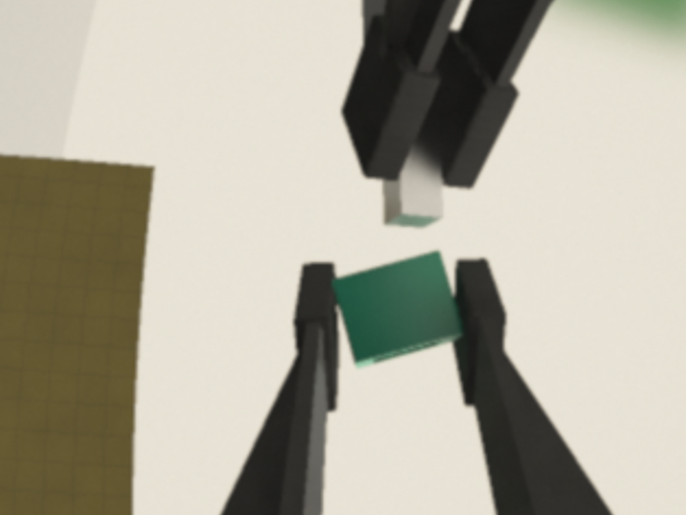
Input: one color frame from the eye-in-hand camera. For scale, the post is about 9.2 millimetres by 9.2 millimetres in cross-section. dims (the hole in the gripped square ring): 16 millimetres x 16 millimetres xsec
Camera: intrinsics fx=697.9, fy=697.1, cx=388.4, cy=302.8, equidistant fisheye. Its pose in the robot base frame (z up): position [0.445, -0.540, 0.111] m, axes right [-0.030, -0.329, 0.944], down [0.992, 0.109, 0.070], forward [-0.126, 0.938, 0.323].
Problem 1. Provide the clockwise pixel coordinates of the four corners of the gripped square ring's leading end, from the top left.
(330, 278), (440, 248), (431, 270), (336, 296)

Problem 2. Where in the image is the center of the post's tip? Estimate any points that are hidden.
(413, 221)

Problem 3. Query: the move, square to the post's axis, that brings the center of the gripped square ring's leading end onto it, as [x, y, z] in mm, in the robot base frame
[-0.6, -21.7, -1.2]

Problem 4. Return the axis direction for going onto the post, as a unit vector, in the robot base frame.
[-1.00, 0.03, -0.05]

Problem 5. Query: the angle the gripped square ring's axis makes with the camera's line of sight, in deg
80 degrees

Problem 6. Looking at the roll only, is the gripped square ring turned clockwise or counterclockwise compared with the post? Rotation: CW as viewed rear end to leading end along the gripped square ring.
Counterclockwise

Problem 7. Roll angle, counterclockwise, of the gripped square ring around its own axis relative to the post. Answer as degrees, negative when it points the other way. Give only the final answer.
22

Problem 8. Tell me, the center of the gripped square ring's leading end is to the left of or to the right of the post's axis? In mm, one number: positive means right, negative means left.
-6.5

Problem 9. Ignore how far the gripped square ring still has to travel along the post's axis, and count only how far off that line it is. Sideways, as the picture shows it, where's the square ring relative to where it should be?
Too far left

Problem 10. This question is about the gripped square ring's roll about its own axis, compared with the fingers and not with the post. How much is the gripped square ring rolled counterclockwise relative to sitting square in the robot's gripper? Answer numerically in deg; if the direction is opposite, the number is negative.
0

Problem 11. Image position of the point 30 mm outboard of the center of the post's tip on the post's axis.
(418, 369)

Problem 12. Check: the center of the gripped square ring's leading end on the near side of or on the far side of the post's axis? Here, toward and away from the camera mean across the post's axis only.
Far side

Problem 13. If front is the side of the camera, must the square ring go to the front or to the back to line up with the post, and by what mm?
To the front, 20.7 mm.

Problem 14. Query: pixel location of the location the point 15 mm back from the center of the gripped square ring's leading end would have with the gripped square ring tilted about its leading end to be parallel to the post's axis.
(387, 338)

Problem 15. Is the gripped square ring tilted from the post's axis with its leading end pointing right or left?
Left

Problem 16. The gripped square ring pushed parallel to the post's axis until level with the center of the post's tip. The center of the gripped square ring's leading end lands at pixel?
(384, 244)

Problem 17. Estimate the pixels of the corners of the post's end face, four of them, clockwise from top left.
(383, 225), (401, 213), (443, 217), (423, 228)

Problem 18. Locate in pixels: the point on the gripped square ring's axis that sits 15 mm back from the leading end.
(403, 336)

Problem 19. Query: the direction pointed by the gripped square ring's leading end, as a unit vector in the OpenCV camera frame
[-0.27, -0.95, 0.13]
